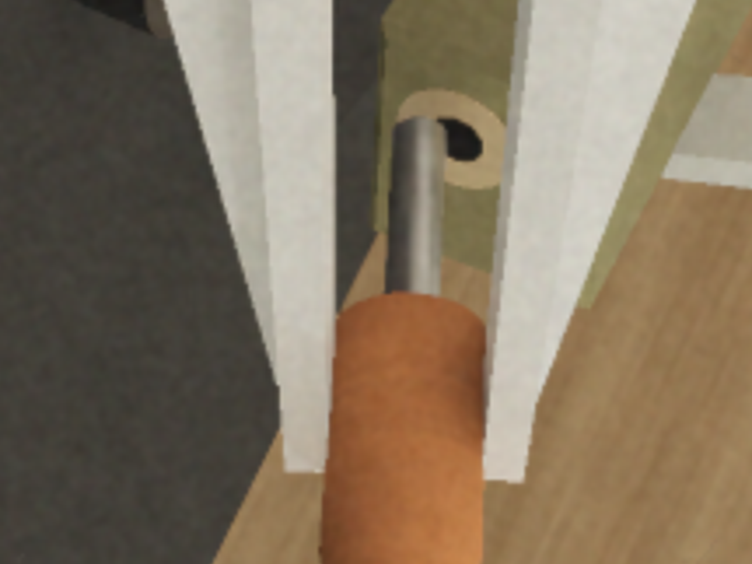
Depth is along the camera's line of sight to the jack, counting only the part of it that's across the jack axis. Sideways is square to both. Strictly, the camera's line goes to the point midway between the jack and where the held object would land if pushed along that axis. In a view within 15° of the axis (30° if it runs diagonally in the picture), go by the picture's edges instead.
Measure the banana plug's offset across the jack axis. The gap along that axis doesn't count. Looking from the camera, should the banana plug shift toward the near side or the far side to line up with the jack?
Far side
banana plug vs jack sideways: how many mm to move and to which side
2.8 mm, right
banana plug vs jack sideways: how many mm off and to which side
2.8 mm, left
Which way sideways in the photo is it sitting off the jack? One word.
left
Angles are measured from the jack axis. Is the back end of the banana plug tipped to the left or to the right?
right
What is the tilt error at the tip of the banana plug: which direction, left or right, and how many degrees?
Left, 24°
